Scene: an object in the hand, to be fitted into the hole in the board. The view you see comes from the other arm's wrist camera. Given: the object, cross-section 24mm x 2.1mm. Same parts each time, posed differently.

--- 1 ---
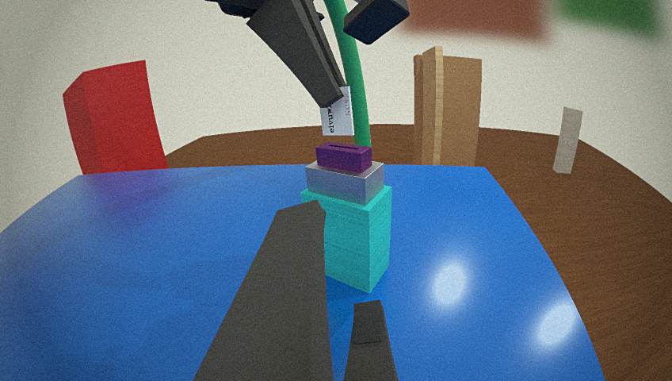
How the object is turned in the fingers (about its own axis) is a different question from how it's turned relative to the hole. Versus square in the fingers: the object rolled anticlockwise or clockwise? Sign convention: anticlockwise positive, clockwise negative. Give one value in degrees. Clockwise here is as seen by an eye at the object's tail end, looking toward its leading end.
-7
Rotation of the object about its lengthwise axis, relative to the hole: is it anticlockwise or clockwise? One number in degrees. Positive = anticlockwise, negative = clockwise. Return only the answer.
2
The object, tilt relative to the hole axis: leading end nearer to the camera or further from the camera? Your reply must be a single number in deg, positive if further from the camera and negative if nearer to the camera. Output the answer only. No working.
-4
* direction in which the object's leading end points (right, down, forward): [0.10, 0.91, 0.39]

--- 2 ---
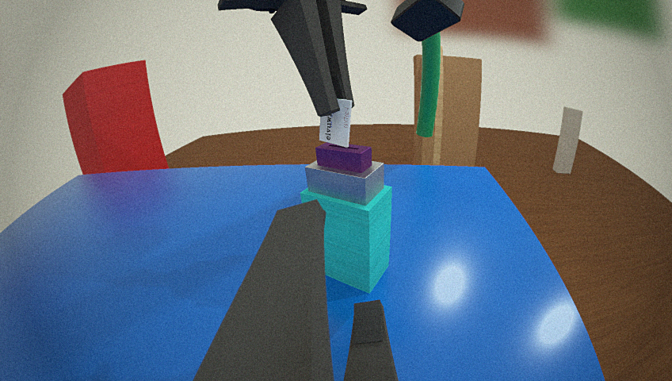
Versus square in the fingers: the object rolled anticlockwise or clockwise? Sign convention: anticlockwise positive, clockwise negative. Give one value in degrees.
14
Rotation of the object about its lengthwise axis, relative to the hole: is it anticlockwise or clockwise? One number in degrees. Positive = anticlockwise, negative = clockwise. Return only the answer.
-1
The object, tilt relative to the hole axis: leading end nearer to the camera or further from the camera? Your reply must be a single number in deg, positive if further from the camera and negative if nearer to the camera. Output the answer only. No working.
1
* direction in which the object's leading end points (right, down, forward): [-0.07, 0.88, 0.47]

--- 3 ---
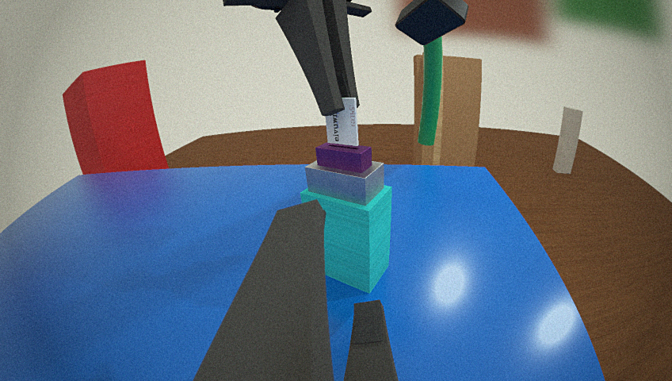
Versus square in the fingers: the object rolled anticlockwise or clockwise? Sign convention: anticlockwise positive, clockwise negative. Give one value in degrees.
15
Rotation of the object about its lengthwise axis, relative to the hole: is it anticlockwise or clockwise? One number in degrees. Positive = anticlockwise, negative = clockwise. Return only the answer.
0
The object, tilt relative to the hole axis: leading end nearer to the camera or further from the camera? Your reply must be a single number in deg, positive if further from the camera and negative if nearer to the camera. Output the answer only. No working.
0
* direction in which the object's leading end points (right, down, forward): [0.07, 0.89, 0.46]

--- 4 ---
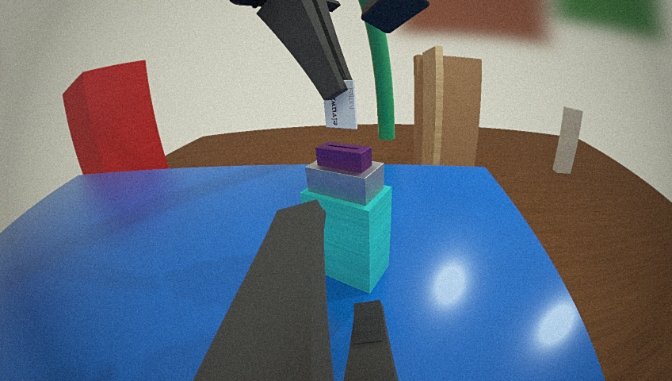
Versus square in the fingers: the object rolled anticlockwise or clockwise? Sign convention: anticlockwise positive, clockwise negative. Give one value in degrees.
0
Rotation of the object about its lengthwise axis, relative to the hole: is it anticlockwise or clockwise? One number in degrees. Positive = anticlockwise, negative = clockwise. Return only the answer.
0
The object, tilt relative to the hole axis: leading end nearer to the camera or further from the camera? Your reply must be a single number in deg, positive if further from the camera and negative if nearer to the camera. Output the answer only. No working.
0
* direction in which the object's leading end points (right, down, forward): [0.07, 0.89, 0.46]

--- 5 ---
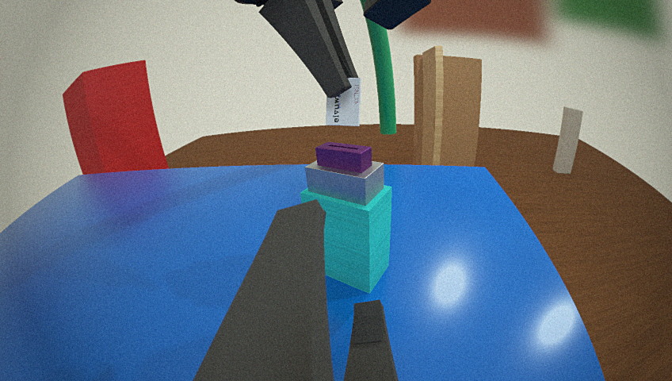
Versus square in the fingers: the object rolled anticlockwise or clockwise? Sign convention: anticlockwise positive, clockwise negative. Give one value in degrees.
8
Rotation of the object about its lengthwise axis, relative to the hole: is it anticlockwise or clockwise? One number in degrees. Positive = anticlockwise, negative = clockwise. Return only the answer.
8
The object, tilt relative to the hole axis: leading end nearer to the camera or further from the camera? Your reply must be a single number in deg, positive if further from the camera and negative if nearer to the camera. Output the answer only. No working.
-12
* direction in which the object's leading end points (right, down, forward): [-0.04, 0.96, 0.27]

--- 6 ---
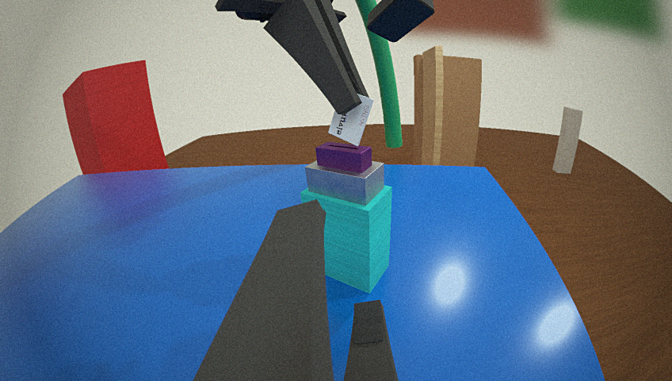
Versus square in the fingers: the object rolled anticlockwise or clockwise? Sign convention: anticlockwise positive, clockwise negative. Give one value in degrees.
-2
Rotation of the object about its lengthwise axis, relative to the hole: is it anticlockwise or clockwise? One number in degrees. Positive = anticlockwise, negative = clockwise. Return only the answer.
0
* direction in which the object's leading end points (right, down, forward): [-0.29, 0.85, 0.44]

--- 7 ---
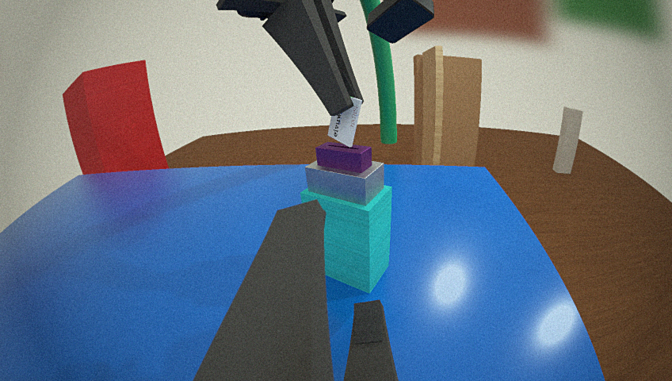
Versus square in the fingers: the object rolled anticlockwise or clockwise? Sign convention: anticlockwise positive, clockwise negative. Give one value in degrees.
-17
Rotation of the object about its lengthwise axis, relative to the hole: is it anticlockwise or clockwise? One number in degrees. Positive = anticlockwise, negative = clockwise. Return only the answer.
-16
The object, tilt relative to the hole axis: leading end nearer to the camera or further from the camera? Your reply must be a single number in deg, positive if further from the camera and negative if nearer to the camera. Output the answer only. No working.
2
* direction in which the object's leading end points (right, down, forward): [-0.19, 0.86, 0.47]

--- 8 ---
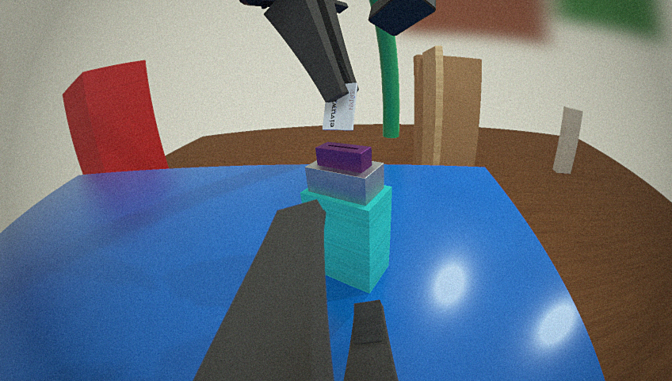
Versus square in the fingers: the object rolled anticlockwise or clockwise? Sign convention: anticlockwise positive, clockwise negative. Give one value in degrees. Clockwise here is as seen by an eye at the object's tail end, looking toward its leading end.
1
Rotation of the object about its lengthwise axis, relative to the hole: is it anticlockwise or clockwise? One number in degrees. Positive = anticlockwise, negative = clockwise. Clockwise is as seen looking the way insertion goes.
-2
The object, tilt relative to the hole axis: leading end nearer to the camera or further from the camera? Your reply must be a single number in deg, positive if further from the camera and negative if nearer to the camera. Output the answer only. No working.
-20
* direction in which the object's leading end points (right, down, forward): [-0.10, 0.99, 0.13]
